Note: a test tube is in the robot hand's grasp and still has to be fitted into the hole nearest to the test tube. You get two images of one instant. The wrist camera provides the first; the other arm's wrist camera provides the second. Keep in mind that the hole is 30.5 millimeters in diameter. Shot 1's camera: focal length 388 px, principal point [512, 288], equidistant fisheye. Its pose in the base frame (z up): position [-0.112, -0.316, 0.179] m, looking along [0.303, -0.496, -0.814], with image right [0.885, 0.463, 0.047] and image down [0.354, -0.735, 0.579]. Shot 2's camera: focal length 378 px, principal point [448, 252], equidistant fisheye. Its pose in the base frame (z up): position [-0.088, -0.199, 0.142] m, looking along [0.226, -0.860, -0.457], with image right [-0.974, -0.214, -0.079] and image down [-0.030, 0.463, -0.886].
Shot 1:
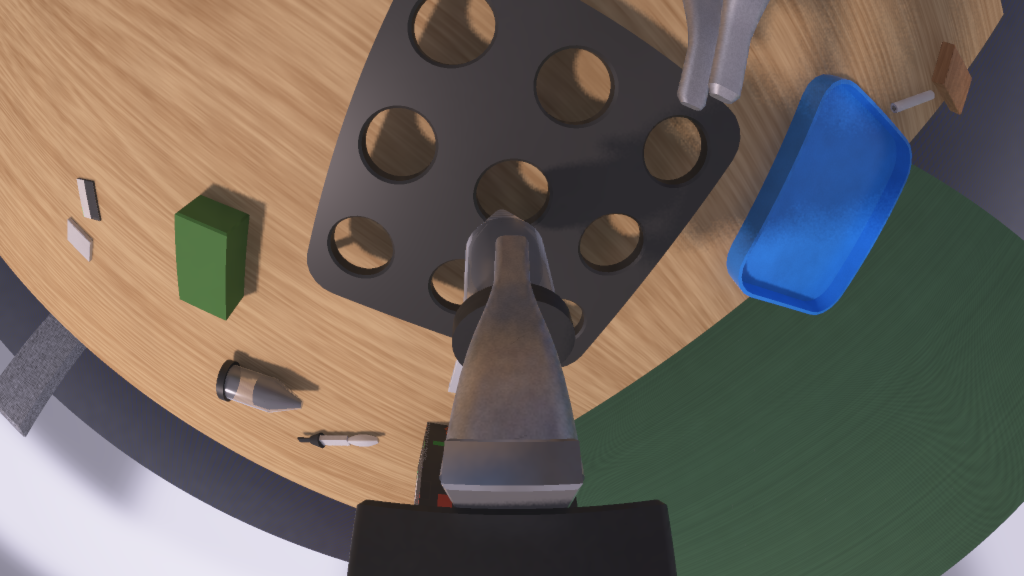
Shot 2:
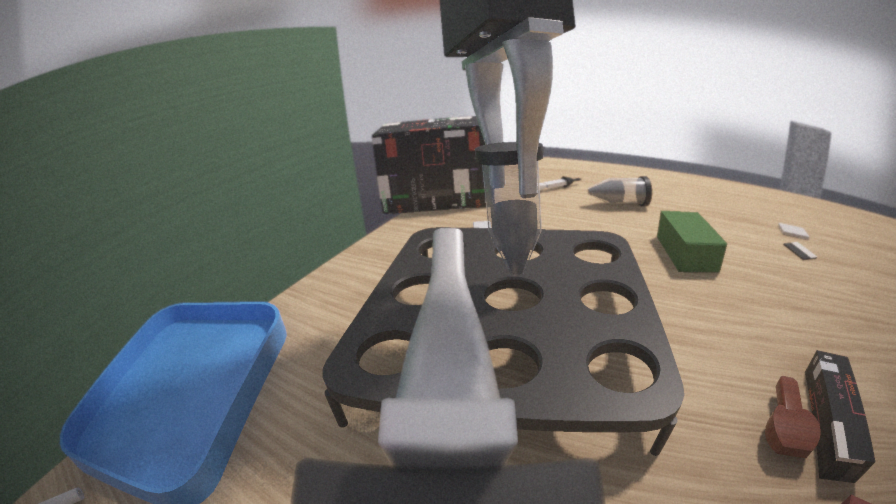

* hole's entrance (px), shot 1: [513, 196]
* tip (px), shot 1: [501, 216]
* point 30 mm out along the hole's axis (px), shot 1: [517, 229]
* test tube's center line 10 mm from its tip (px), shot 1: [502, 229]
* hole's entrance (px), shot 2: [512, 292]
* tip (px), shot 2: [517, 273]
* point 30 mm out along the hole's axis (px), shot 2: [513, 241]
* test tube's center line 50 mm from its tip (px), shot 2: [511, 181]
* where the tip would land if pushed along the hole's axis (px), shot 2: [517, 285]
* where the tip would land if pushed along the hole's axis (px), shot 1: [501, 209]
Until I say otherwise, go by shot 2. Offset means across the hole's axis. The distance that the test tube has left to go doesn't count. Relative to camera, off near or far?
Far
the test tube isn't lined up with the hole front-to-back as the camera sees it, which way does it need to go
forward, toward the camera
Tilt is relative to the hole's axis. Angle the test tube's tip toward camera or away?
away
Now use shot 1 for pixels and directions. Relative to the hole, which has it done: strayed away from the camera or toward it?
away
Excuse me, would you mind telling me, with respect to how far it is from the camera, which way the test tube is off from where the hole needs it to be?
Too far from the camera
